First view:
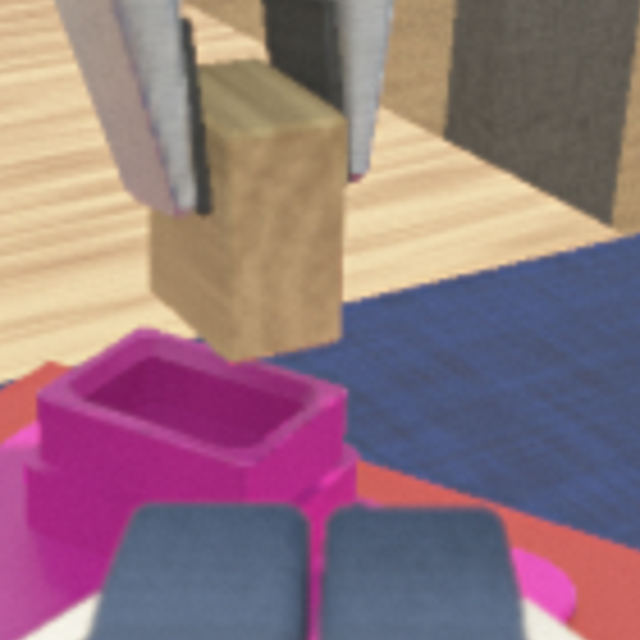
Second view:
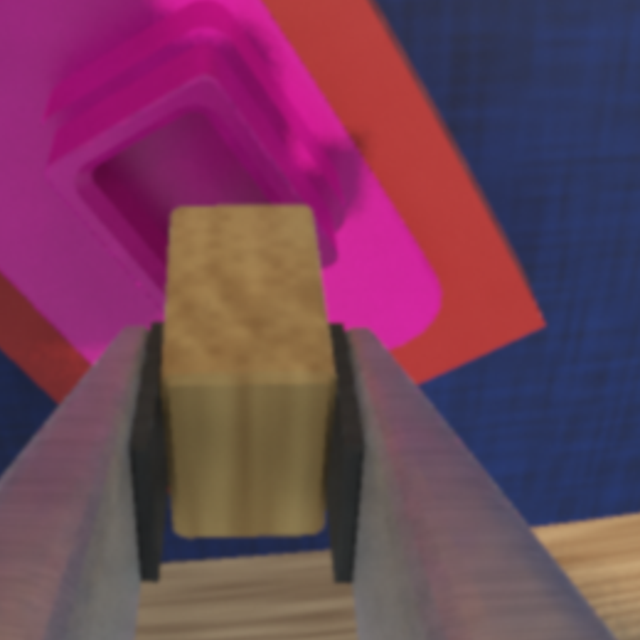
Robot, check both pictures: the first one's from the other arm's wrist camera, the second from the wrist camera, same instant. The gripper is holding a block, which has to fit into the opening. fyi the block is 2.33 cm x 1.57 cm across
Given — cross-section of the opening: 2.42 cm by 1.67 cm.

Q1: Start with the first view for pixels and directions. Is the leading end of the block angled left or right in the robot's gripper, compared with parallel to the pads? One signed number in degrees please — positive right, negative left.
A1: -2

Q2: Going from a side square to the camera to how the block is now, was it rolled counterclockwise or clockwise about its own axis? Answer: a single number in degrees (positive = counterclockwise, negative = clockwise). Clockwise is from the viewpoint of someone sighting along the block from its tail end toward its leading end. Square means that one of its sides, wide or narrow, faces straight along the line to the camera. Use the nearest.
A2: 27

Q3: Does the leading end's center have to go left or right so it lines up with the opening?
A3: Left

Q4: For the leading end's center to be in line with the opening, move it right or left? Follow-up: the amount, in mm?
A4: Left, 6.0 mm

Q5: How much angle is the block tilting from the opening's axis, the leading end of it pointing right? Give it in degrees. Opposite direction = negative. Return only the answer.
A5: 1

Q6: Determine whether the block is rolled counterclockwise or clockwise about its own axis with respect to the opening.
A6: Clockwise

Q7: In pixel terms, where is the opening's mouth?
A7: (193, 390)

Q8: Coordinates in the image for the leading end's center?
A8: (243, 317)

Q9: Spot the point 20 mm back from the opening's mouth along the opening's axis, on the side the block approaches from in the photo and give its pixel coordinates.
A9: (195, 242)

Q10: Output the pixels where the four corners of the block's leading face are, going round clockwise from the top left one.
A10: (153, 293), (254, 274), (336, 342), (231, 364)

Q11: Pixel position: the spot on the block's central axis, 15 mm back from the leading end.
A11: (244, 202)

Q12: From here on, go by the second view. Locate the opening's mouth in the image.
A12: (196, 218)

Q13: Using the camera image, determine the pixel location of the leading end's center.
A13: (242, 285)

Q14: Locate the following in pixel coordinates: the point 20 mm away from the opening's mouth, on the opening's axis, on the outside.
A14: (195, 323)

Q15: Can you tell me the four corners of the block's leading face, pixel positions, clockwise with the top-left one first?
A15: (177, 208), (306, 206), (299, 353), (185, 355)

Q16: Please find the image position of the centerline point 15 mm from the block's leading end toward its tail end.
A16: (245, 372)

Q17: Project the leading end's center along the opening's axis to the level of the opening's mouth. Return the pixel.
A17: (239, 234)

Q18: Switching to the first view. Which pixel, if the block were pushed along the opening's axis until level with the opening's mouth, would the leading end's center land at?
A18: (241, 391)
